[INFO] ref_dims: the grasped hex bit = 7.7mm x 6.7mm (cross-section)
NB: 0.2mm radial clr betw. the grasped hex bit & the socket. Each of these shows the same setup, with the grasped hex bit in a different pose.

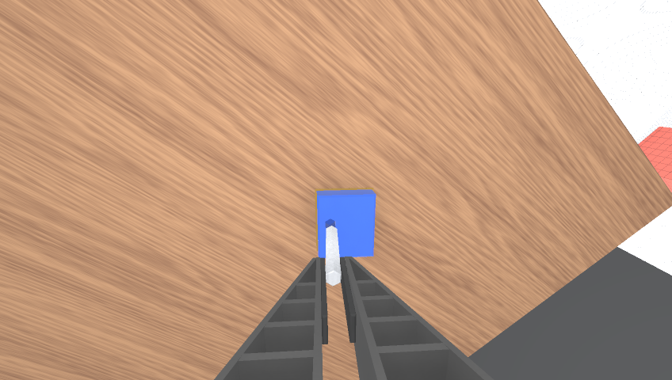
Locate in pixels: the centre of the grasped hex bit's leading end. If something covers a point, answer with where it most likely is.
[331, 231]

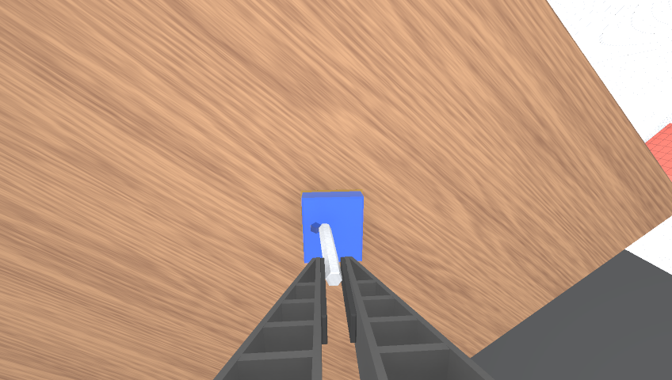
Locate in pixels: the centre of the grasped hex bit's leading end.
[324, 228]

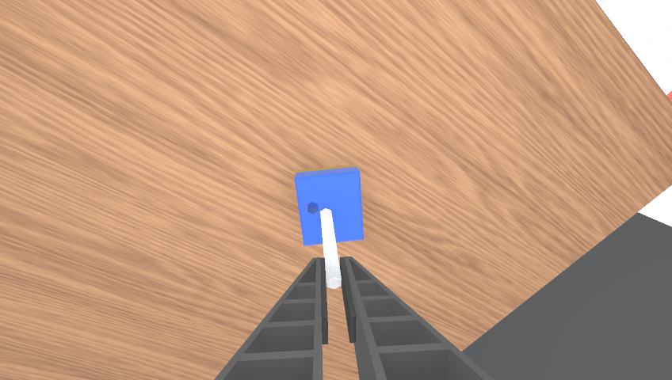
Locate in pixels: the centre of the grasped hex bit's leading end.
[325, 212]

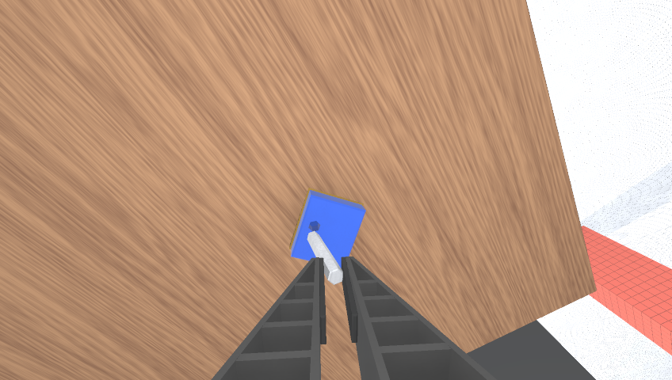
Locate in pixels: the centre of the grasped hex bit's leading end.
[312, 236]

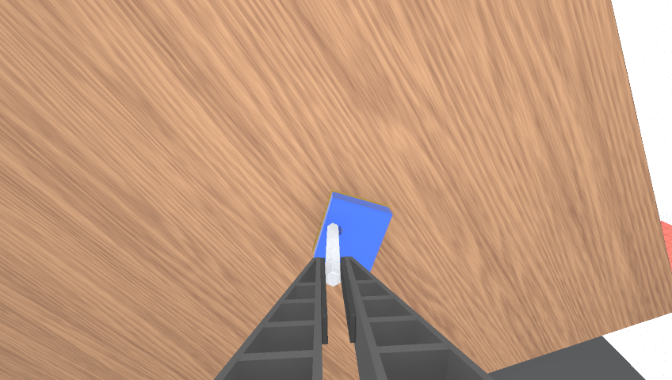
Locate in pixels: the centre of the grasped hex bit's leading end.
[333, 228]

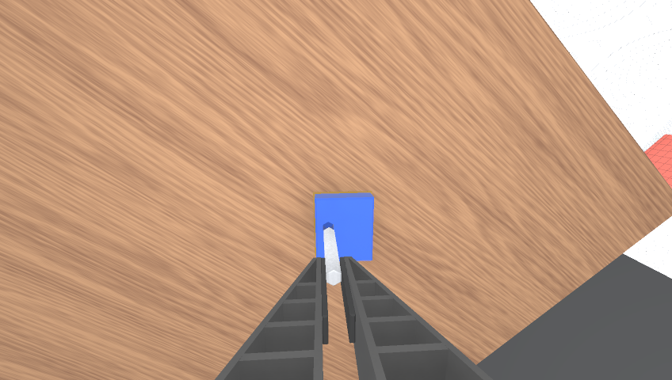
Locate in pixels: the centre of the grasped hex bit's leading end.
[328, 232]

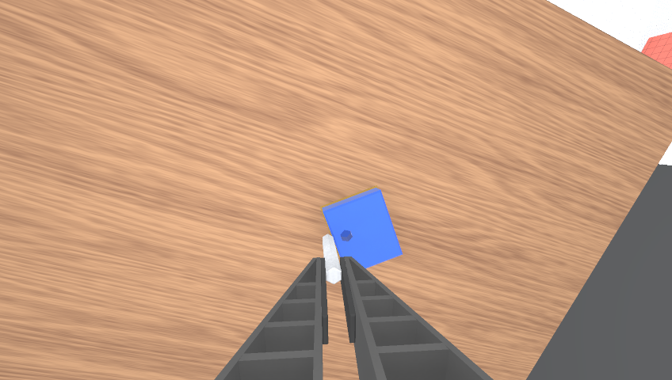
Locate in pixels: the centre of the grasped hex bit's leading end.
[327, 239]

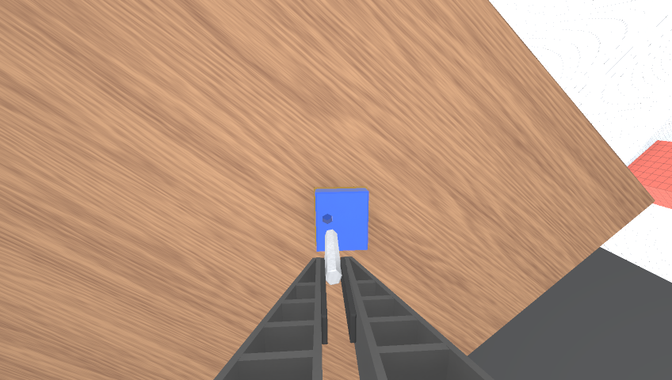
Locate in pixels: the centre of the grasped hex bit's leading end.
[330, 234]
